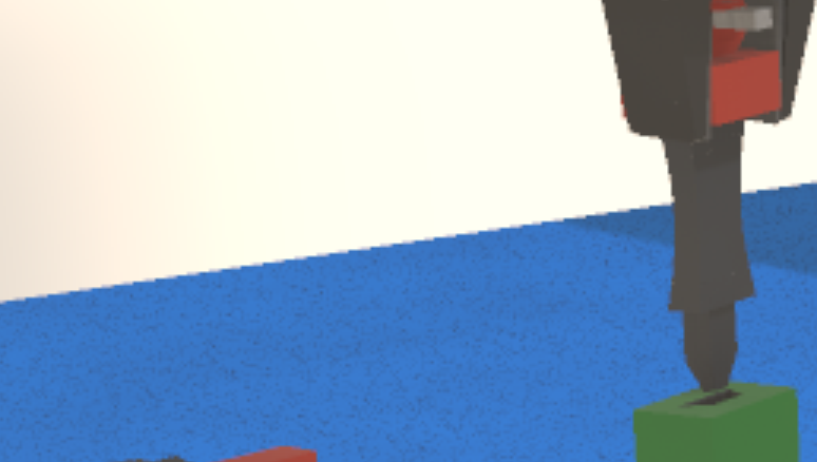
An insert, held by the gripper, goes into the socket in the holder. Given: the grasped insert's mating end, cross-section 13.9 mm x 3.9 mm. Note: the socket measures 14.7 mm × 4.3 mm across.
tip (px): (717, 388)
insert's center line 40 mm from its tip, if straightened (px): (705, 167)
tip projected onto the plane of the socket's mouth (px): (717, 389)
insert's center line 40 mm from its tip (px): (705, 168)
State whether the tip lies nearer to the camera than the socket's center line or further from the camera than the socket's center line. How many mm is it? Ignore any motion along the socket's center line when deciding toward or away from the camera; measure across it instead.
Hard to tell from this view: somewhere between 4.0 mm further and 16.0 mm further. I'd look again from closer, or from another side.
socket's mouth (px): (715, 398)
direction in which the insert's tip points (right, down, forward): [0.01, 0.95, 0.32]
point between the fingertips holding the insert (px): (710, 127)
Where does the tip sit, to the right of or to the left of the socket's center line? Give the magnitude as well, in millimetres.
right, 0.4 mm
